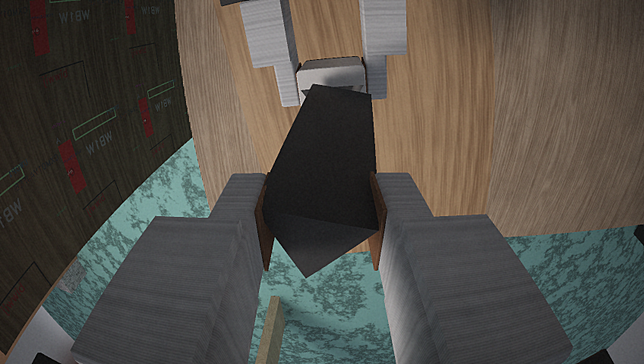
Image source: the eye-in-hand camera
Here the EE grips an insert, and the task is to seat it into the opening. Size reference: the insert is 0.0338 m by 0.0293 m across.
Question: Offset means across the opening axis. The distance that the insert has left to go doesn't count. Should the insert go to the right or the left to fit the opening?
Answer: It should go to the left.
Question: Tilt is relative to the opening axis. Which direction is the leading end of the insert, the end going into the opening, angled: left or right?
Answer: right
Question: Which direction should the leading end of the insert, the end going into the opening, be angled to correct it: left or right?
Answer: left
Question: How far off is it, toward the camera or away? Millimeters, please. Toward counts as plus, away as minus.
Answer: +1.8 mm
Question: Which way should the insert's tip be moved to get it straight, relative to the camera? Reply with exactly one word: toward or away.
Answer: away
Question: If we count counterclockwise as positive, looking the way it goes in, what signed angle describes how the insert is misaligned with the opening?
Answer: -14°
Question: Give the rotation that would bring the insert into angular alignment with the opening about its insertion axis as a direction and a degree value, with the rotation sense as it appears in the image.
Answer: anticlockwise 14 deg
